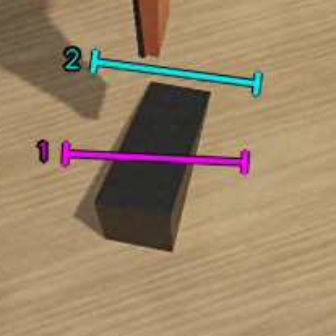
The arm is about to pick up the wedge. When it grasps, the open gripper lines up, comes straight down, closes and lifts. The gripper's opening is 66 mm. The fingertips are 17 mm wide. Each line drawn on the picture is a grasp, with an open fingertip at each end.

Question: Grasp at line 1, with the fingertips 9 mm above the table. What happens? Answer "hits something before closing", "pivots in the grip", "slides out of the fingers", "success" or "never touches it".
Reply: success
